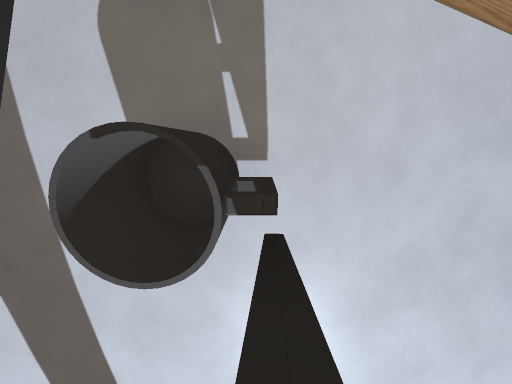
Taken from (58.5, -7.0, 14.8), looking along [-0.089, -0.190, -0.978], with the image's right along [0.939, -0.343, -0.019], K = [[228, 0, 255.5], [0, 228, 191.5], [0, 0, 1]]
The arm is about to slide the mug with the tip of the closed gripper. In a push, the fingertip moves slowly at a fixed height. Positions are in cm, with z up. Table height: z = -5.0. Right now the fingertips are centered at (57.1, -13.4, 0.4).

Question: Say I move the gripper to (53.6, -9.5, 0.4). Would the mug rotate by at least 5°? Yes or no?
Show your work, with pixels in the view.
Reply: The push goes from (273, 242) to (203, 207).
In the view, it goes mostly left.
The center of mass is at (184, 189). Projected to the push's height, it's at (177, 193).
The push's line passes through the center of mass.
Pushing left, through the center of mass, slides it with almost no turn.
Answer: No
